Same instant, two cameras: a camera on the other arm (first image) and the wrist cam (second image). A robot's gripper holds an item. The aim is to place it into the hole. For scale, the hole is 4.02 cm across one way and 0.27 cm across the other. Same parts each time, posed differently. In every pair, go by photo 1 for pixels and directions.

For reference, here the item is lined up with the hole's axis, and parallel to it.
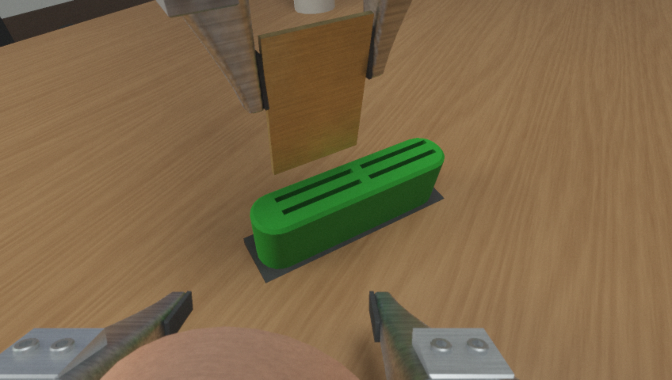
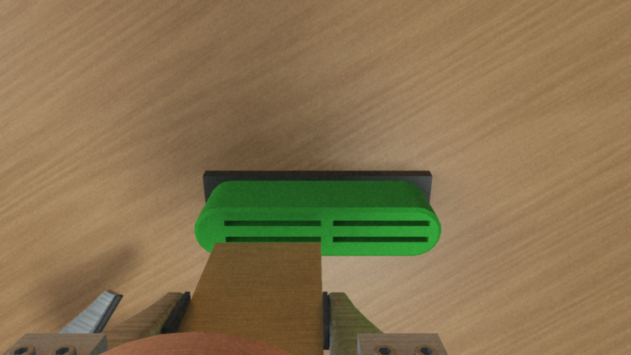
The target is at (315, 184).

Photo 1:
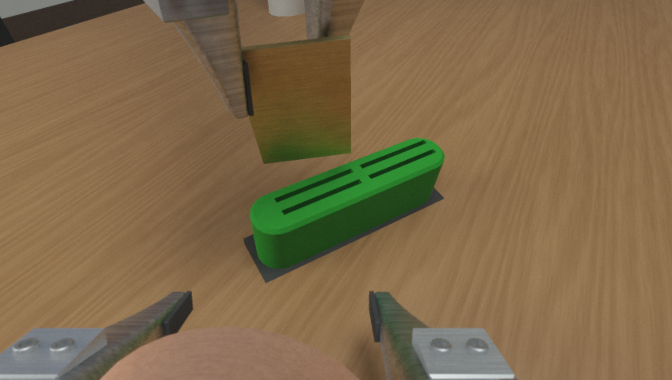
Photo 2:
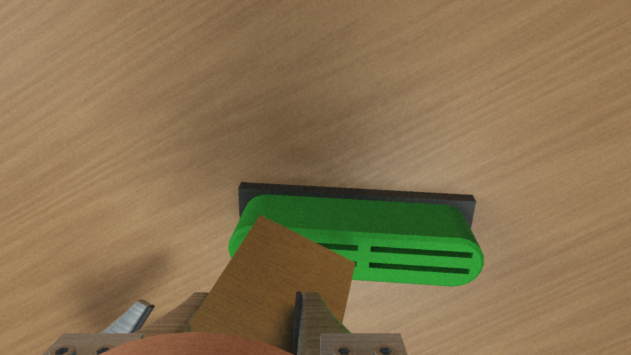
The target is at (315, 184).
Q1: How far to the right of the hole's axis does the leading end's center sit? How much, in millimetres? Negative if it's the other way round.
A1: -3.7
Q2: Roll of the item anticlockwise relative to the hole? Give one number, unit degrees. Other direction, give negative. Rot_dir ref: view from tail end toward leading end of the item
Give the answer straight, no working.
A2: -23
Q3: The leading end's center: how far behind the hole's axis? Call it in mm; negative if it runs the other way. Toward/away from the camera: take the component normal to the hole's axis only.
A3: 7.6
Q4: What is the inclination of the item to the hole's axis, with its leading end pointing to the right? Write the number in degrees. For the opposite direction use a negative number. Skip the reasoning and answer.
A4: 6
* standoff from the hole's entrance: 10.4 mm

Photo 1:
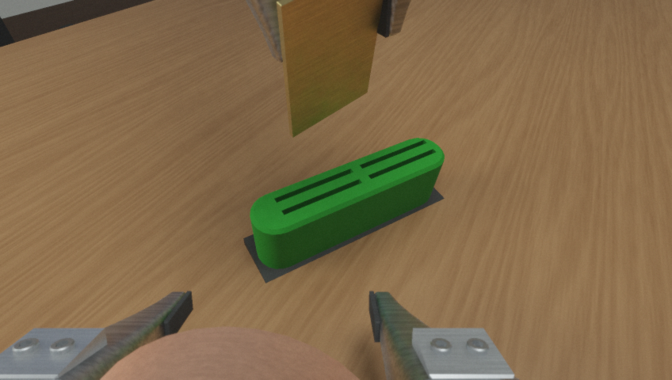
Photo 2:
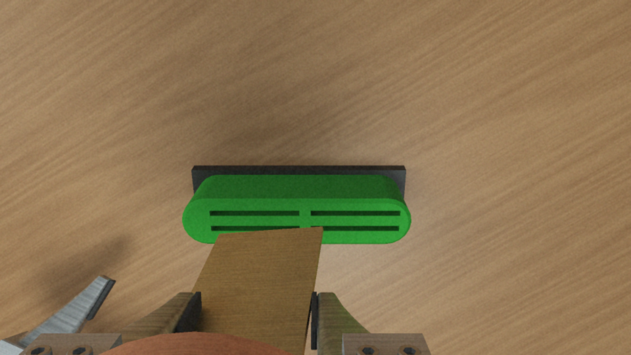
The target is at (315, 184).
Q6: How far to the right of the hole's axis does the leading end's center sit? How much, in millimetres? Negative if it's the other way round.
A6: 5.1
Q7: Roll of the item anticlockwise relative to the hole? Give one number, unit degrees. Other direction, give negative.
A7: 9
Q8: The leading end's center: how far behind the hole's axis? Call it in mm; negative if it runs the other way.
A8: 12.3
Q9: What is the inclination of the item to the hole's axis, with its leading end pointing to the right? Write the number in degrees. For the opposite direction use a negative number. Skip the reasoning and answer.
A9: 1
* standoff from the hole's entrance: 32.1 mm

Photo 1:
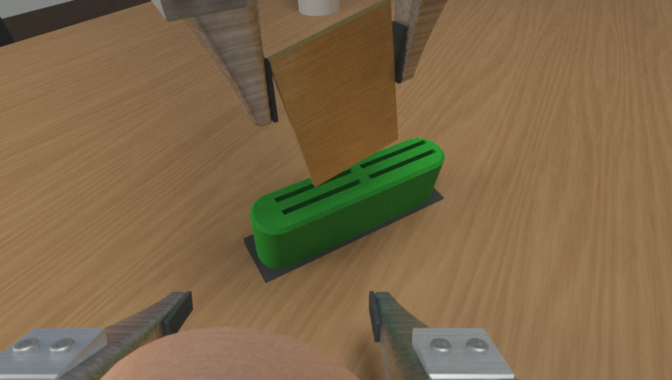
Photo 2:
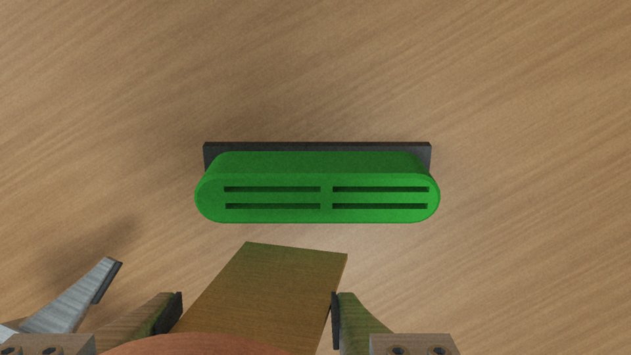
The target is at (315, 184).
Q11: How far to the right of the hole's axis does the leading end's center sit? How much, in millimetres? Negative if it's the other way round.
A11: 16.8
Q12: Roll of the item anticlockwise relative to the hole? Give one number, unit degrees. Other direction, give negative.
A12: 0
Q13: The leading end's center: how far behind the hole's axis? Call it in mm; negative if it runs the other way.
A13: -6.3
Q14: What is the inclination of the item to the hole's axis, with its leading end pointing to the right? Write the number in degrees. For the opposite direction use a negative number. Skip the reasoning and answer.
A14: 13
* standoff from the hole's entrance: 23.7 mm

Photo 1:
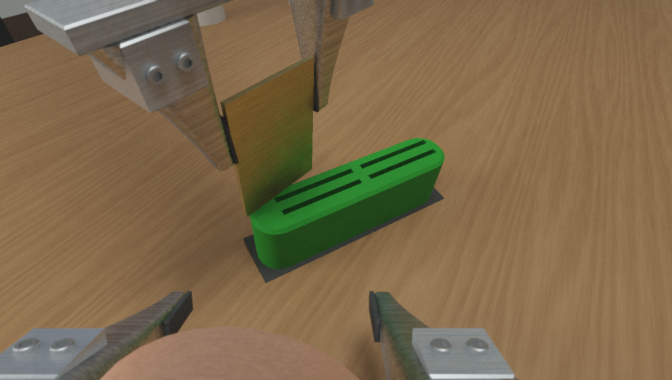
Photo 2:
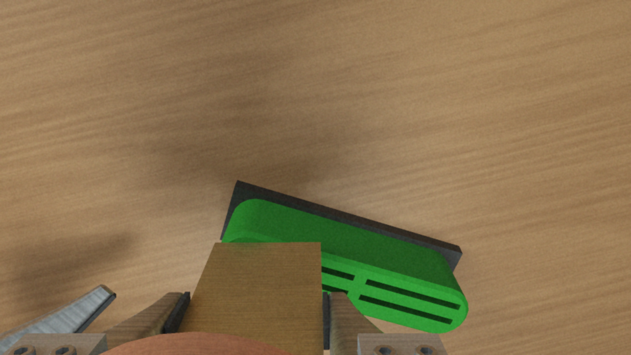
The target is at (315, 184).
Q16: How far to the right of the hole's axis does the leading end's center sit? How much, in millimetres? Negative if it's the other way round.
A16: -16.2
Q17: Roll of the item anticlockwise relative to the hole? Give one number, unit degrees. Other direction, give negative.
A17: 18
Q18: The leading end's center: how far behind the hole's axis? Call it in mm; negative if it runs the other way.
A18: -3.1
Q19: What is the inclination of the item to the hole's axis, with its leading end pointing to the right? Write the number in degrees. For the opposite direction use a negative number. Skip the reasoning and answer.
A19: 0
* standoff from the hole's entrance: 0.2 mm

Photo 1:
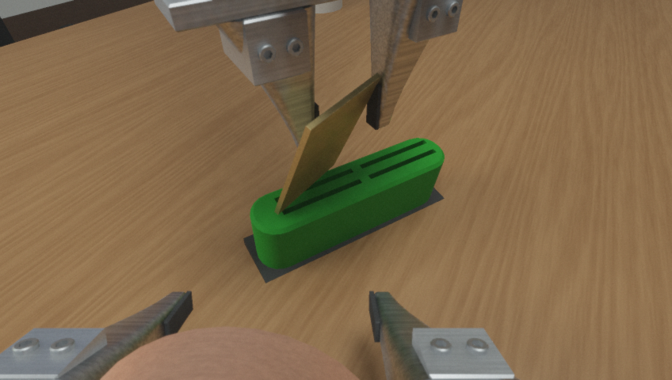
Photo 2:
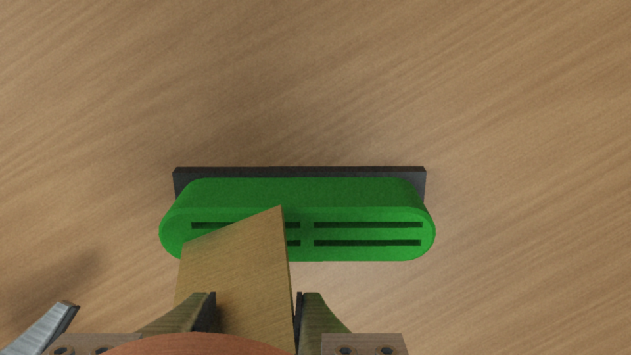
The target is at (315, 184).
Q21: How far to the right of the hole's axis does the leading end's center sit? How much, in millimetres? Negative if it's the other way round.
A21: -4.3
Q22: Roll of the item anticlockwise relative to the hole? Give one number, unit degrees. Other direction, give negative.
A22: 23
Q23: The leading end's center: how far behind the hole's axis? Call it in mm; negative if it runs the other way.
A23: -2.1
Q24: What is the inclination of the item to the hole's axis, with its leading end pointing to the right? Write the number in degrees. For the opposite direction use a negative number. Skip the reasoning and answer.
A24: -14
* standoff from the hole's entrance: 0.8 mm
